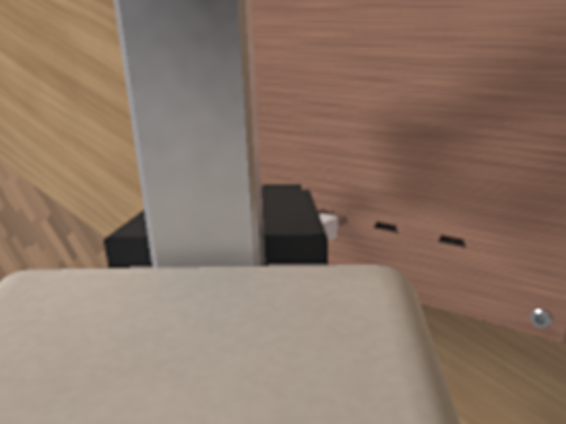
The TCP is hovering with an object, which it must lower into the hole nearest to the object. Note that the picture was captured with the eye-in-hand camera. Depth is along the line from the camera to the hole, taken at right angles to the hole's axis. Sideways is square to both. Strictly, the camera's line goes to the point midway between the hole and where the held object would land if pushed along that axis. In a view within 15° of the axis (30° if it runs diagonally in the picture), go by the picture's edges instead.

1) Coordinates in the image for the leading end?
(337, 217)

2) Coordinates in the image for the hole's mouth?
(327, 214)

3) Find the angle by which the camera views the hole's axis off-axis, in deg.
39°

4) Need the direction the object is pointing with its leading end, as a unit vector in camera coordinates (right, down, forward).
[0.51, -0.21, 0.84]

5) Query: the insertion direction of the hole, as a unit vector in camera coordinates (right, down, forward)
[0.56, -0.37, 0.74]

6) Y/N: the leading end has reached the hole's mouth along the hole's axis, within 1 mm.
Yes

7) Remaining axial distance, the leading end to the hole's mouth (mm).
0 mm

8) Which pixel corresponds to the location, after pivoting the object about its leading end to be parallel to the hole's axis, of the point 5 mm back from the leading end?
(326, 223)

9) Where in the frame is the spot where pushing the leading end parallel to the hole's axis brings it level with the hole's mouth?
(337, 216)

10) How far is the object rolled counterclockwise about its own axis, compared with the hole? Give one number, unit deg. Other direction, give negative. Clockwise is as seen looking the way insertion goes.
0

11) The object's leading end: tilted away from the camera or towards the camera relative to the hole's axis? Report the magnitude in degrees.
Away, 9°

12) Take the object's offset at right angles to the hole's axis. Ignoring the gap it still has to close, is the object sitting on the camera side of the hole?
Yes

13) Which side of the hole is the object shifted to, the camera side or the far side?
The camera side, 3 mm.
